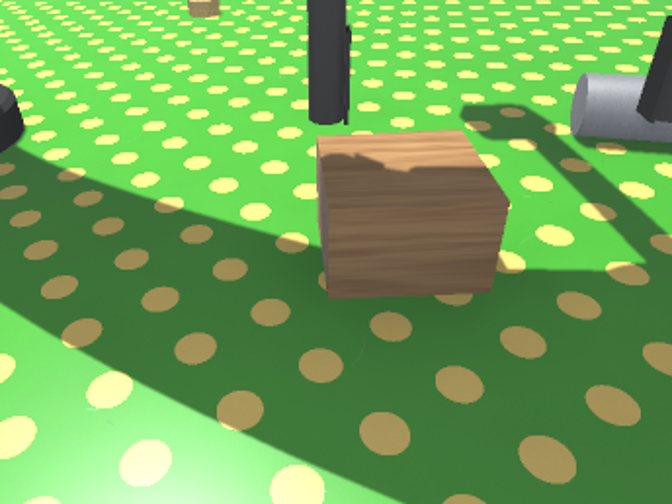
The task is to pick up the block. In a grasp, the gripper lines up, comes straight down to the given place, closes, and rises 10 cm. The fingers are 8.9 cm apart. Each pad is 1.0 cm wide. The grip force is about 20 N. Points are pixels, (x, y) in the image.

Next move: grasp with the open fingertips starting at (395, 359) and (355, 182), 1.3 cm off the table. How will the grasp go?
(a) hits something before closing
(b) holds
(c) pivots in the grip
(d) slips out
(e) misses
b
